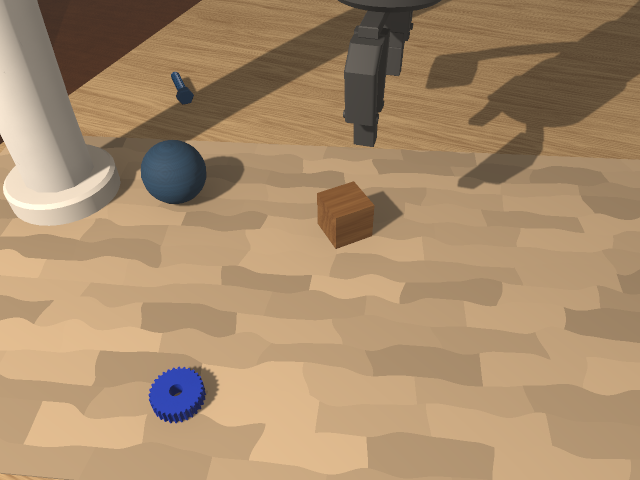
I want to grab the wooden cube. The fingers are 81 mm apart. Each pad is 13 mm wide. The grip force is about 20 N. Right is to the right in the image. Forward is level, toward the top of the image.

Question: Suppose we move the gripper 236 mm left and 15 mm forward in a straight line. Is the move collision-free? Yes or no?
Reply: Yes
